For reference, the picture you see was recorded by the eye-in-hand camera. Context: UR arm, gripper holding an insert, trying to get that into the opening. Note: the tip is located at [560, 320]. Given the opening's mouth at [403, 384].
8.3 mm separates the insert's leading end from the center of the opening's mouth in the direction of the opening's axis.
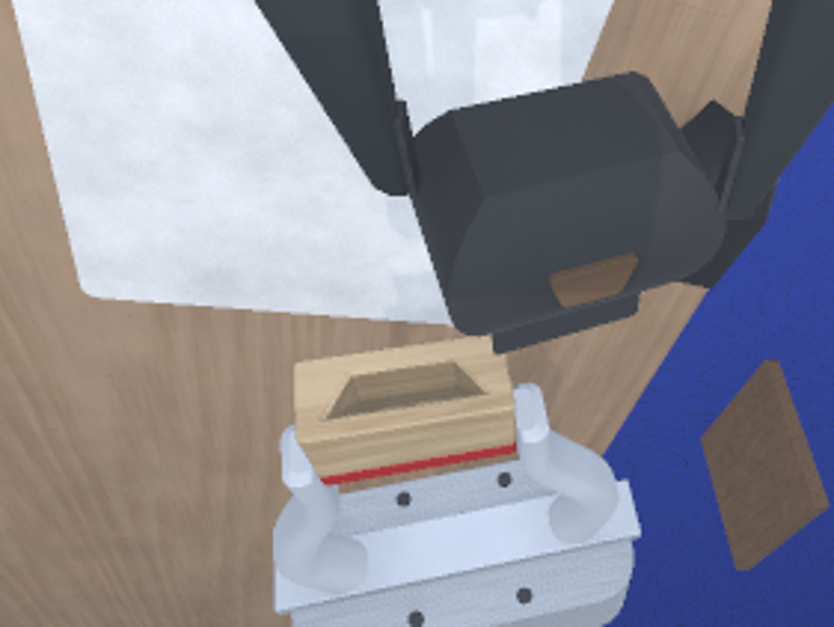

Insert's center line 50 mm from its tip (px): [563, 141]
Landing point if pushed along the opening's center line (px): [558, 341]

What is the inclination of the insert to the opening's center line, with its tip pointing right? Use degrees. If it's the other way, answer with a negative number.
1.2

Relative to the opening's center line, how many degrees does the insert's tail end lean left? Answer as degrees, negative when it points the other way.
1.2

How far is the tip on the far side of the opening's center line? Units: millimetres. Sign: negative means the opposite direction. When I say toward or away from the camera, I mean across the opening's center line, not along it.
6.7

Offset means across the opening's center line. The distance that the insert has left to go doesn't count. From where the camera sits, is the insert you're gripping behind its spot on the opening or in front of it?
Behind

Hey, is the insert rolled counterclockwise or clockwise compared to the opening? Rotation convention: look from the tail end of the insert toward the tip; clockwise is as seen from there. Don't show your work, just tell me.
Counterclockwise

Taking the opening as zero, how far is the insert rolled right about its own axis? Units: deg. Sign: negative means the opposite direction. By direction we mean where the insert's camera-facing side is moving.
8.0
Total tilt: 1.2°
